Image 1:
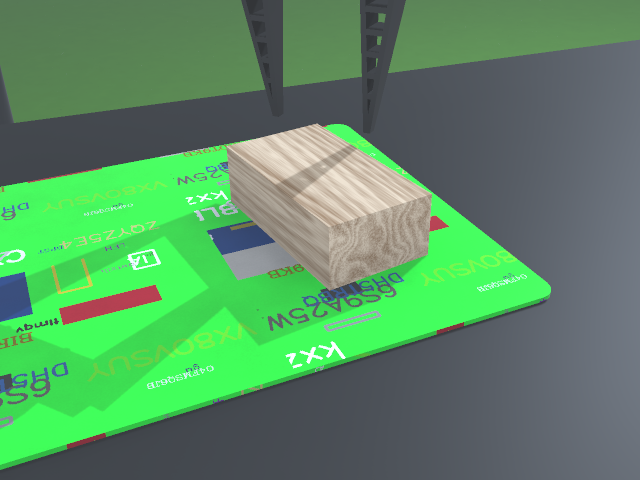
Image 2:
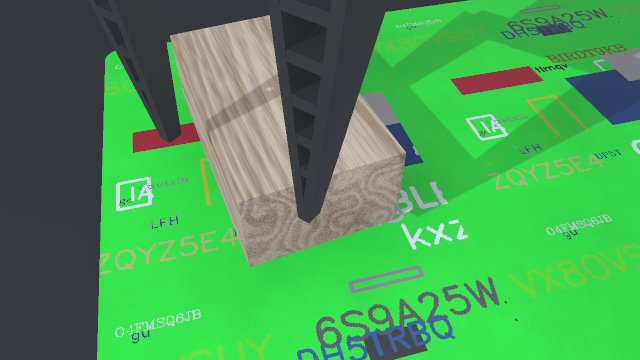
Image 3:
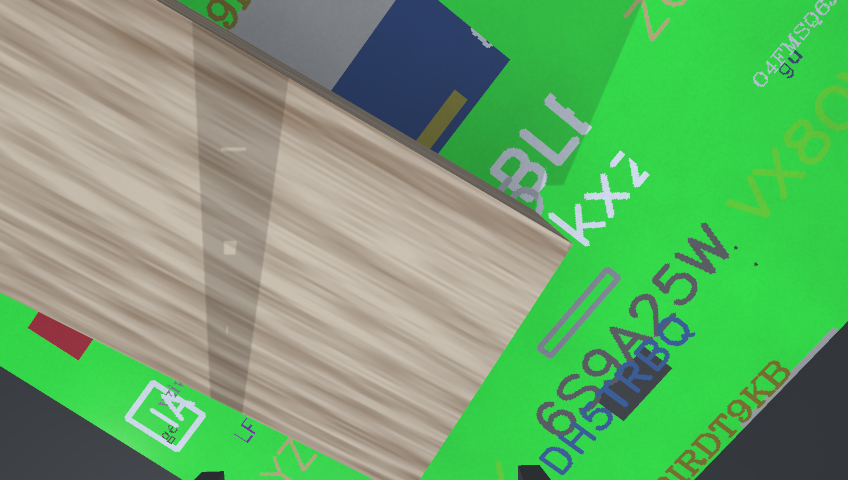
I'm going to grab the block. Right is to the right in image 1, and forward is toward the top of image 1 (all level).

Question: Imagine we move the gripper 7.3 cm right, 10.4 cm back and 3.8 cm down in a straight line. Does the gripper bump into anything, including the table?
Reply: Yes
